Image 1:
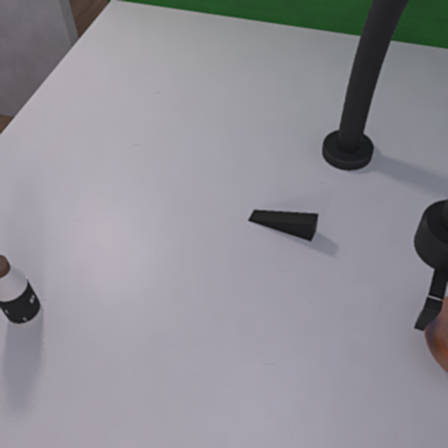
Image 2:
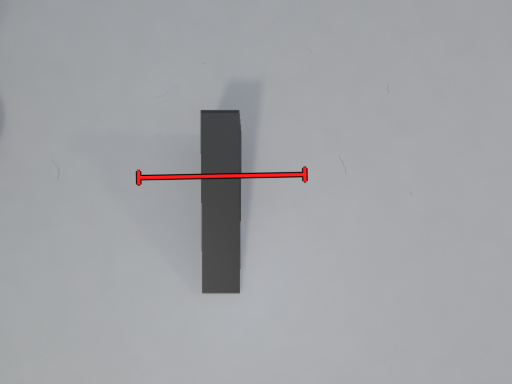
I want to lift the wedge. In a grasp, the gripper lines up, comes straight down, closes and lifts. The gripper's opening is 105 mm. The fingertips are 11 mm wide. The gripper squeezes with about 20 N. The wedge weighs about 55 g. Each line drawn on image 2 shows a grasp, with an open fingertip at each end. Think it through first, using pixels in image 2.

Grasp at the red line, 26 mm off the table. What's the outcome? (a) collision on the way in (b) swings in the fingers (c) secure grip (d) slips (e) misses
Open fingertips: [138, 177] and [304, 174]
Way in: clear.
The fingers overlap it by 6 mm from their tips.
Width at the pads: 23 mm
Once gripped, the pads press on it head-on.
Weight: about 55 g
Center of mass: [221, 182], 1 mm horizontally from the middle of where it's gripped
The pads can hold that.
Answer: c
